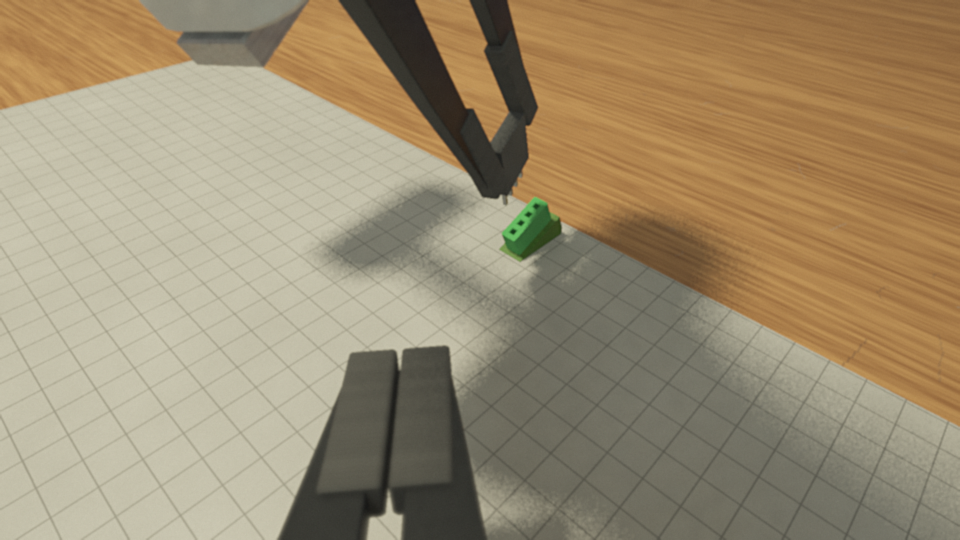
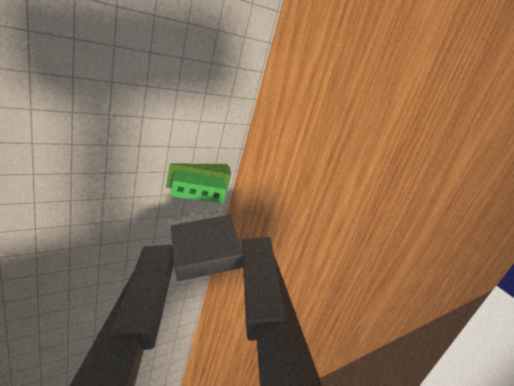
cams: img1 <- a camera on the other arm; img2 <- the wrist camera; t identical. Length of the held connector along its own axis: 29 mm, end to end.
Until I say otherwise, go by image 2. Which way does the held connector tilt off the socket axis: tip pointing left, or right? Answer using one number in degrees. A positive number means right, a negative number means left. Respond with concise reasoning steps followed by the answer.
Tip at (199, 213)
20 mm back along its center line: (206, 248)
If it were straight, that would be at (199, 246)
The difference has a component of 7.1 px right
At about 3.06 px/mm, that's 7.1 / 3.06 = 2.3 mm
Its back end leans asin(2.3 / 20) = 7° that way, so its tip points left
Answer: -7
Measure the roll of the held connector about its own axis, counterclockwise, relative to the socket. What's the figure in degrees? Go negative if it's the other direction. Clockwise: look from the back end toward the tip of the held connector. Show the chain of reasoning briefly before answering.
Across its tip, its midline runs from (176, 217) to (221, 209)
Matched to the socket, that would run from (176, 211) to (220, 214)
So it's rolled about 18° counterclockwise
Answer: +18
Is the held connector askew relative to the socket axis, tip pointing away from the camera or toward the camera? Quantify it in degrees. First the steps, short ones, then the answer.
If it were straight, the held connector would be seen about 33° from end-on
It's seen about 37° from end-on
Its back end leans 37 - 33 = 4° away from the camera, so its tip points toward the camera
Answer: 4 degrees toward
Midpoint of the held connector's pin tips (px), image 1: (513, 189)
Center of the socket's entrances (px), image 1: (524, 218)
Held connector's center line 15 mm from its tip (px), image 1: (509, 161)
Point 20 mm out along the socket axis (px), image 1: (514, 187)
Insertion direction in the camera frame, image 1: [0.25, 0.52, 0.81]
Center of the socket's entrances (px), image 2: (198, 192)
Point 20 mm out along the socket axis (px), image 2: (198, 219)
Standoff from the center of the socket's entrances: 17.8 mm
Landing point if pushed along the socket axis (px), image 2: (199, 190)
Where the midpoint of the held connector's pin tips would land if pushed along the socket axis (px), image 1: (522, 217)
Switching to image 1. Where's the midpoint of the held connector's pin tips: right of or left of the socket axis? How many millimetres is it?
0.9 mm left
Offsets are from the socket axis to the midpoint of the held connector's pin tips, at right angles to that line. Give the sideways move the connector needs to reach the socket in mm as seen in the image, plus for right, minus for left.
+0.9 mm
